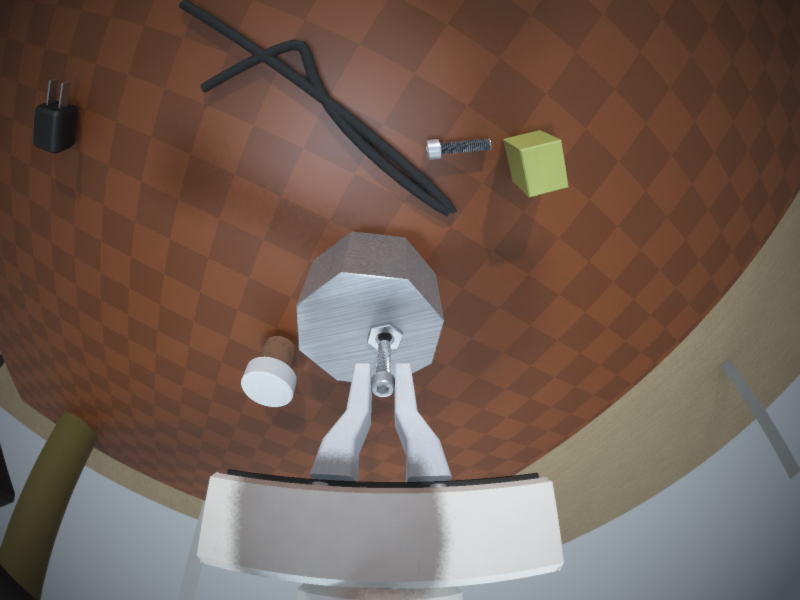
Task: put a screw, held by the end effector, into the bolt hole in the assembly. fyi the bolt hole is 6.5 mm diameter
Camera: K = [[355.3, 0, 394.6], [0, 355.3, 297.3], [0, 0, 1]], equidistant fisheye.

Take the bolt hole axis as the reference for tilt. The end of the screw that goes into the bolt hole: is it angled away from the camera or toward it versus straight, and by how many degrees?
Away from the camera, 6°
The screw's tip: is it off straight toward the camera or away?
Away, by 6°.
